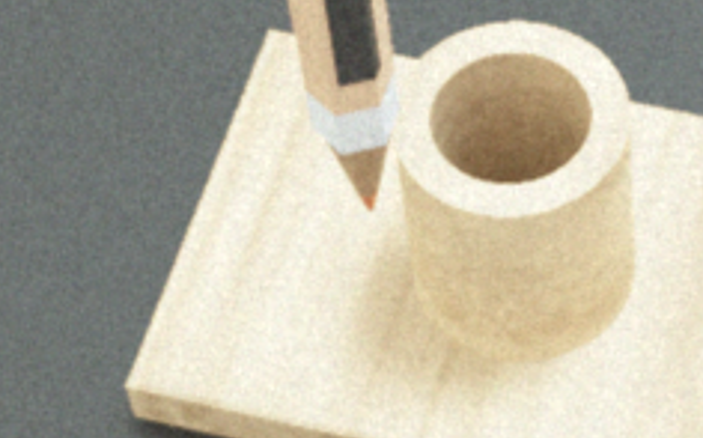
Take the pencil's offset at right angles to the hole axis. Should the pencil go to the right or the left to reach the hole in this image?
The right
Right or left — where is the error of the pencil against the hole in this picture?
Left
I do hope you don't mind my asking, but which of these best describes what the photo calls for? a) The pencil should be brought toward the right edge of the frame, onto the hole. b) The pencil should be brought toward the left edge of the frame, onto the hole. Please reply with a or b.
a
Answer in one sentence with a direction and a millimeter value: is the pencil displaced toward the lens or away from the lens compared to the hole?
It is displaced 10 mm toward the lens.
